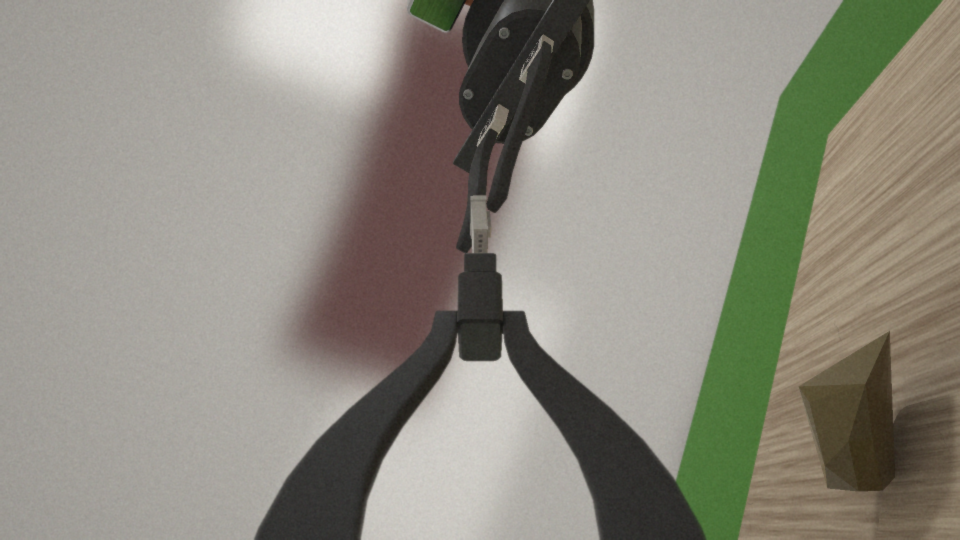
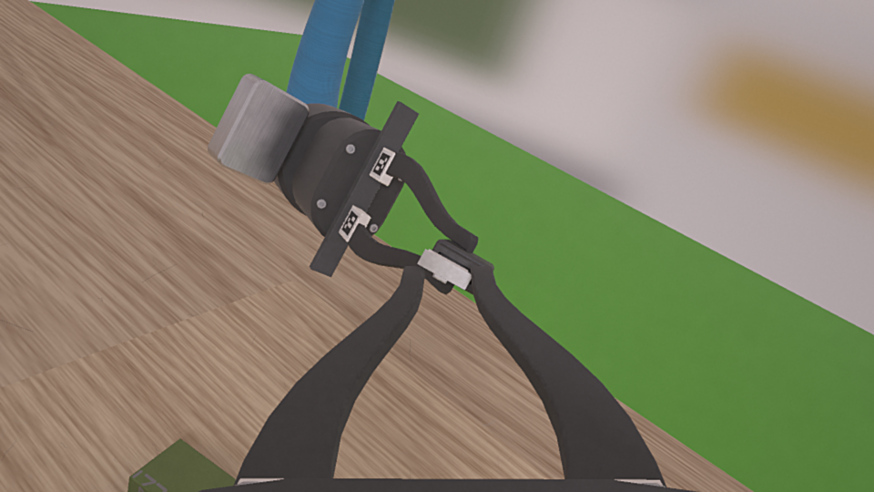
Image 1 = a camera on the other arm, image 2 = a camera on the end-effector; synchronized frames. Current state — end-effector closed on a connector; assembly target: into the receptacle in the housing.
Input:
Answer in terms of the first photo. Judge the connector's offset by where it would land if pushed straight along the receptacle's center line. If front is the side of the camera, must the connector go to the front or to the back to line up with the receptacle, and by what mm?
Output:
To the back, 2.5 mm.
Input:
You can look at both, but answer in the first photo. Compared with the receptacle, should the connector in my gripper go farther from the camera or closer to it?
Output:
It should go farther from the camera.
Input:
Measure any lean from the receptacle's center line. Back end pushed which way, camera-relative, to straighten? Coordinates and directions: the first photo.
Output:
Toward the camera.
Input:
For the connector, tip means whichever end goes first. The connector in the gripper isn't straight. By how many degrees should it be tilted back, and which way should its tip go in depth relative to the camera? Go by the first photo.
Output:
9°, tip away from the camera
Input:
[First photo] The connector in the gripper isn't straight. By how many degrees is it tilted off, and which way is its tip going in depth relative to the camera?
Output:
9°, tip toward the camera
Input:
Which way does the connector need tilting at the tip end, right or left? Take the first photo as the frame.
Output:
Left
